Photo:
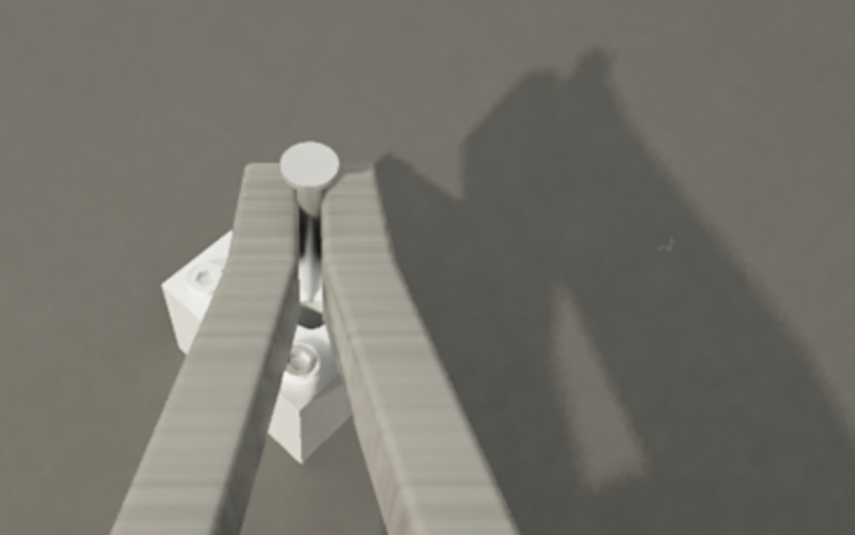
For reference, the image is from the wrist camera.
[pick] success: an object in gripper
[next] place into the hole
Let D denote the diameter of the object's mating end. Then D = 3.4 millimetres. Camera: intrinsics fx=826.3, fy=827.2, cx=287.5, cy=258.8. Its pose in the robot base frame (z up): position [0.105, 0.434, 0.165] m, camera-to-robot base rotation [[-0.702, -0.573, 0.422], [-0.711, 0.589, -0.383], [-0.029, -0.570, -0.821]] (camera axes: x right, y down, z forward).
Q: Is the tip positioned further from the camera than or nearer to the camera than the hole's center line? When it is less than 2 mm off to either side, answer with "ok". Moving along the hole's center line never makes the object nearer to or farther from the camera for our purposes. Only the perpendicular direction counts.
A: ok
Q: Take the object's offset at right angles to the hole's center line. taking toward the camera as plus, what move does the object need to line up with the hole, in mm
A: -1.2 mm
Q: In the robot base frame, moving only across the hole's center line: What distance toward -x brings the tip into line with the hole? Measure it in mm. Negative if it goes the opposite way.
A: -0.9
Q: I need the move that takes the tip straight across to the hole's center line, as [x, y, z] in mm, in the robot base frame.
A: [0.9, -0.8, 0.0]
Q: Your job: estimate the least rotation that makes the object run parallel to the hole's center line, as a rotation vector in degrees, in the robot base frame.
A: [0, 0, 0]
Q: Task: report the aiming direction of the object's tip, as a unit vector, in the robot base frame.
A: [0.00, 0.00, -1.00]
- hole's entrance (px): [311, 314]
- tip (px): [311, 301]
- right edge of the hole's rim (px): [329, 314]
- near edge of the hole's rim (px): [311, 330]
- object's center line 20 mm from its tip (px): [310, 225]
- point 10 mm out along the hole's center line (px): [310, 281]
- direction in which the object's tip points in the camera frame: [0.03, 0.57, 0.82]
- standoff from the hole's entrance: 6.1 mm
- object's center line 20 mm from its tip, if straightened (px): [310, 226]
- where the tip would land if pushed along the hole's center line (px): [311, 320]
